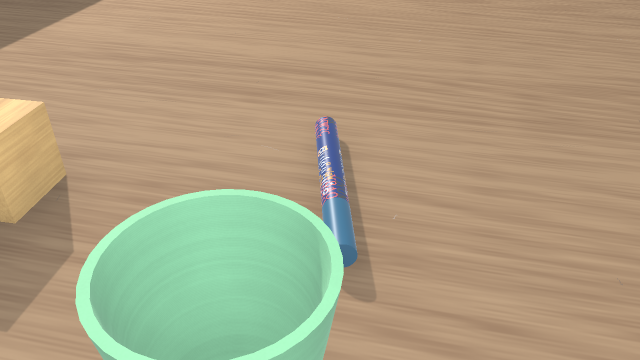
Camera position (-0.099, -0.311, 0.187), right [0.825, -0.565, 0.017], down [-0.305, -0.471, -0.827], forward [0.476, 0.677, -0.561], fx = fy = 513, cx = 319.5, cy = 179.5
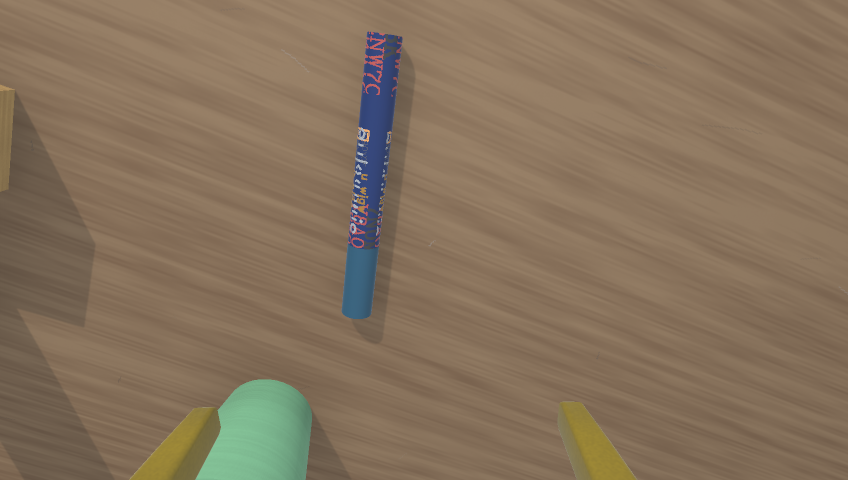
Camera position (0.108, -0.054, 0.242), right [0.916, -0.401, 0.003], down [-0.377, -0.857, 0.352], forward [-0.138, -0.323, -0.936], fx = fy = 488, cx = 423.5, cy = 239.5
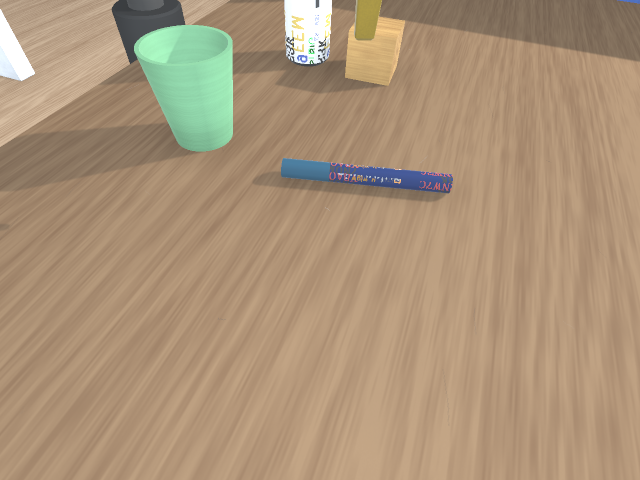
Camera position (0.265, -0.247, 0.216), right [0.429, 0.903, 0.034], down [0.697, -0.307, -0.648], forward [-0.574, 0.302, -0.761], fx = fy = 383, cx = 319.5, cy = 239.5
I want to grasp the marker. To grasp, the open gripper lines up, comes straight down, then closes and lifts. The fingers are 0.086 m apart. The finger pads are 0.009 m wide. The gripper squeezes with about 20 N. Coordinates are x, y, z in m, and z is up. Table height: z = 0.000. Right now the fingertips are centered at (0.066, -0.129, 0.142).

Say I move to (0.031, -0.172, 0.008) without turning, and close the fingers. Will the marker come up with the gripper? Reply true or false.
false
